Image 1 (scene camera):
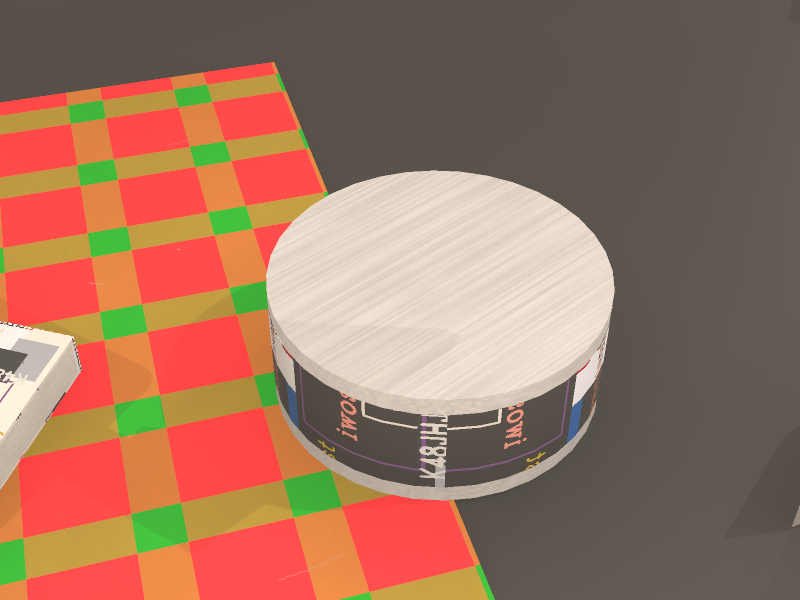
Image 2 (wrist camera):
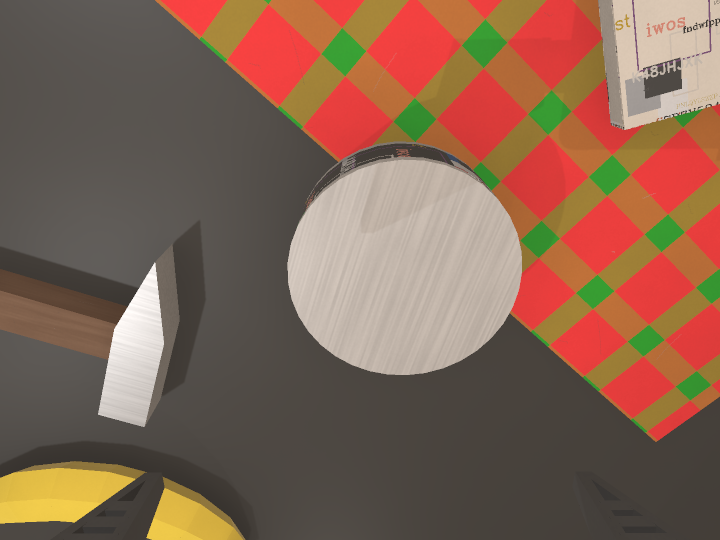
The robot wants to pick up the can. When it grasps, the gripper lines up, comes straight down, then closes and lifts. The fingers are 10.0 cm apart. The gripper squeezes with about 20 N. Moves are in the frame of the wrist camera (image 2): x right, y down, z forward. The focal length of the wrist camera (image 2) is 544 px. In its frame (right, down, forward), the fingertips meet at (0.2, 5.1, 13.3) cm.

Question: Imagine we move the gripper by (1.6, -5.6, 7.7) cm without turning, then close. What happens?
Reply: It's held firmly, and lifts cleanly.

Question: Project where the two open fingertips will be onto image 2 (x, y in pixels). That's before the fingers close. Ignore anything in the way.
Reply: (275, 259) and (535, 257)
